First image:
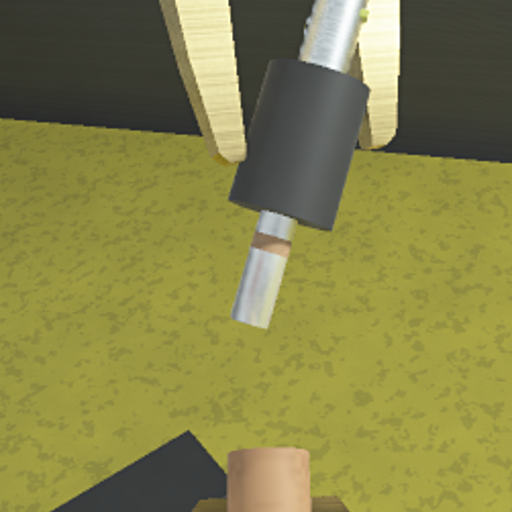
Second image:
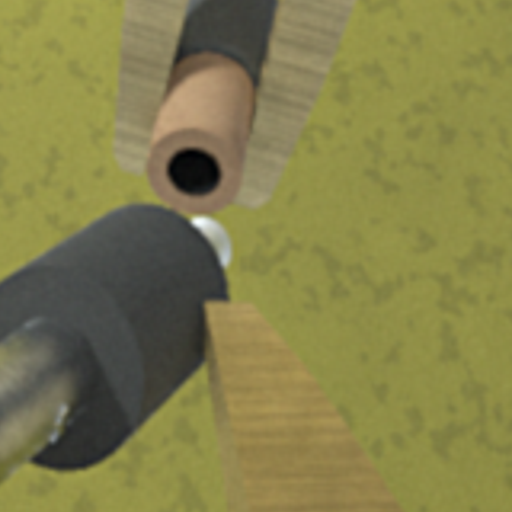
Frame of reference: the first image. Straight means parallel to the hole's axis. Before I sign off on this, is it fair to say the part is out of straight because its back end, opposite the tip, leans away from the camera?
No
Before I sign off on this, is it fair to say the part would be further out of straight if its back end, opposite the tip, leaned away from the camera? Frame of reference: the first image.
No
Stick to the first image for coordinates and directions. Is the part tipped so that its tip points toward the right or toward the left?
Its tip points toward the left.
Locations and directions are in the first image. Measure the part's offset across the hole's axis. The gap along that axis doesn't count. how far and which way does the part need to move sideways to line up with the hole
2.5 mm right
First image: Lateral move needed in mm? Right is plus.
2.5 mm
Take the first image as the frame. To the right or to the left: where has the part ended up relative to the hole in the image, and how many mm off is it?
To the left, 2.5 mm
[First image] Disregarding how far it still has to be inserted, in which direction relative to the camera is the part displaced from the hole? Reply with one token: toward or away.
toward
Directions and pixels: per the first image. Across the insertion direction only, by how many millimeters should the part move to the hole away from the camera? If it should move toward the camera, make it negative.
+3.3 mm
